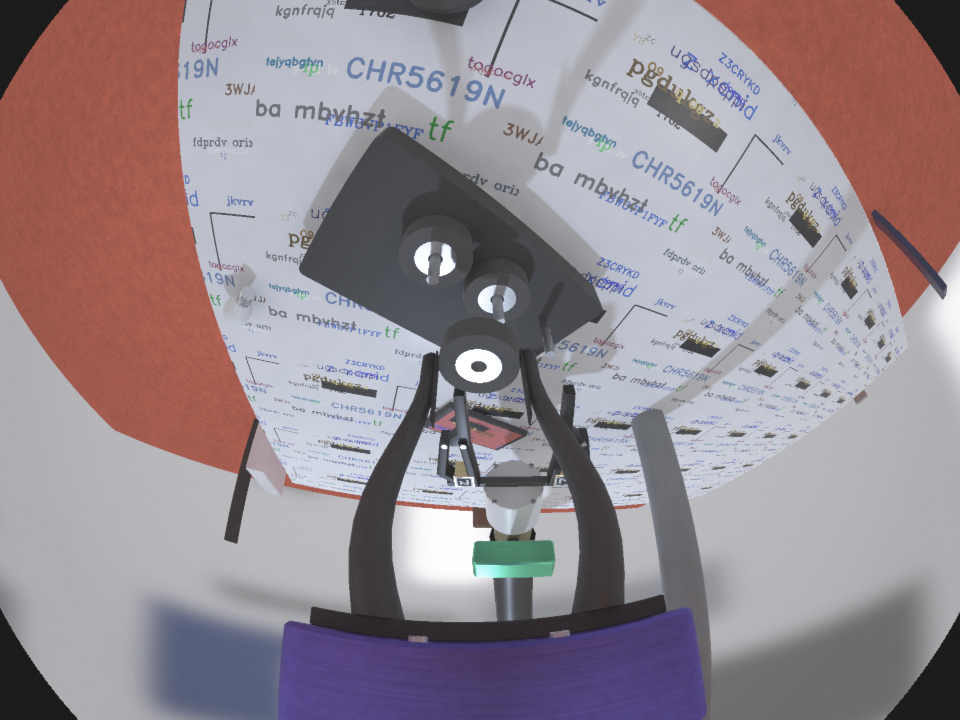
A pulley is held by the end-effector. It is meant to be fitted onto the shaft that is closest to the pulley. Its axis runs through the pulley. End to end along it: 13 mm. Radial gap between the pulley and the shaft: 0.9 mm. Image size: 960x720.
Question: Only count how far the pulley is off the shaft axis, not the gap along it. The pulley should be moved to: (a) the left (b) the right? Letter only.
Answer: b
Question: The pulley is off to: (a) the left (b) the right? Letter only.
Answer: a
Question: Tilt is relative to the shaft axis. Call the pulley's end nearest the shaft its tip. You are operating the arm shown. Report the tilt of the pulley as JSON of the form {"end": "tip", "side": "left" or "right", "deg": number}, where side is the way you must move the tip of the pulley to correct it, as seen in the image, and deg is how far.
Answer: {"end": "tip", "side": "left", "deg": 4}
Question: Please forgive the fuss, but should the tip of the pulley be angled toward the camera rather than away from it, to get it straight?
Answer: Yes
